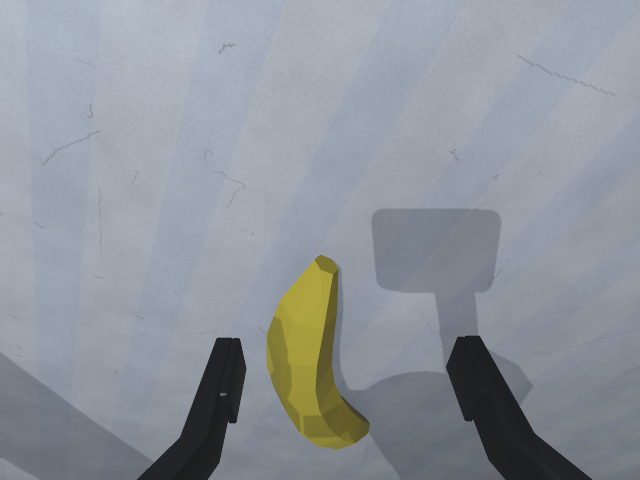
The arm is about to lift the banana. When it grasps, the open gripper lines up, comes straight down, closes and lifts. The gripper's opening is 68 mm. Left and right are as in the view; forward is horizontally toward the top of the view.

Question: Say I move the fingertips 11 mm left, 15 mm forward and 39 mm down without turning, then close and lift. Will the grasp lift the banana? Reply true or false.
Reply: false
